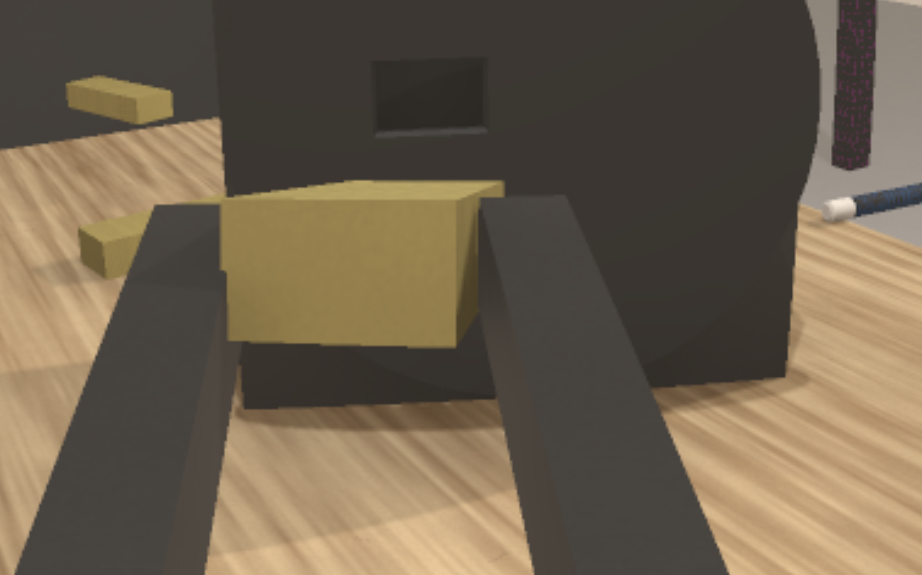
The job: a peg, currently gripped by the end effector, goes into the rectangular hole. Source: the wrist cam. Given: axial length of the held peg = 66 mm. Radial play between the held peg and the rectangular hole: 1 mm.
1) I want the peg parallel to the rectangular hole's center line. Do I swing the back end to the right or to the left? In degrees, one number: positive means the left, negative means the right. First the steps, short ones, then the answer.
Leading end at [427, 226]
50 mm back along its center line: [367, 257]
If it were straight, that would be at [456, 383]
The difference has a component of 89.9 px to the left
At about 9.95 px/mm, that's 89.9 / 9.95 = 9.0 mm
Its back end leans asin(9.0 / 50) = 10° that way, so its leading end points to the right
Answer: -10
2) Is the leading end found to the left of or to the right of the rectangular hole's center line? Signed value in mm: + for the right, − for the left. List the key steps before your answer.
Leading end at [427, 226], rectangular hole at [430, 97]
Gap along the axis ≈ 93.2 mm
Pushed straight in, it lands at [401, 86]
Its miss has a component of 28.6 px to the left
Scale that way ≈ 4.73 px/mm
Offset = 28.6 / 4.73 = 6.0 mm
Answer: -6.0
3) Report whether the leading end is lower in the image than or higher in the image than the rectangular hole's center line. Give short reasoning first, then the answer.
Leading end at [427, 226], rectangular hole at [430, 97]
Gap along the axis ≈ 93.2 mm
Pushed straight in, it lands at [401, 86]
Its miss has a component of 11.4 px toward the top of the picture
Scale that way ≈ 4.62 px/mm
Offset = 11.4 / 4.62 = 2.5 mm
Answer: Higher
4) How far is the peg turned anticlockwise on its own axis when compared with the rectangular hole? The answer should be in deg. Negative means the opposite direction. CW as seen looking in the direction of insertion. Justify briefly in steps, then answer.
Across its leading end, its midline runs from [427, 272] to [427, 181]
Matched to the rectangular hole, that would run from [428, 272] to [426, 181]
So it's rolled about 1° clockwise
Answer: -1
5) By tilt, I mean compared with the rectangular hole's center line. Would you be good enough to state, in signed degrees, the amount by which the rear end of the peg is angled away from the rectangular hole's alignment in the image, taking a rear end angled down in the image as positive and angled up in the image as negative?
-15°
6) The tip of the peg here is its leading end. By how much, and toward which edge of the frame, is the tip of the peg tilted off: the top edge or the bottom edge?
15° toward the bottom edge
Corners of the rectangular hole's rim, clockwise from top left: [374, 65], [483, 61], [484, 128], [377, 133]
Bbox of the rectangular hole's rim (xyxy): [374, 61, 484, 133]
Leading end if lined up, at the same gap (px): [470, 243]
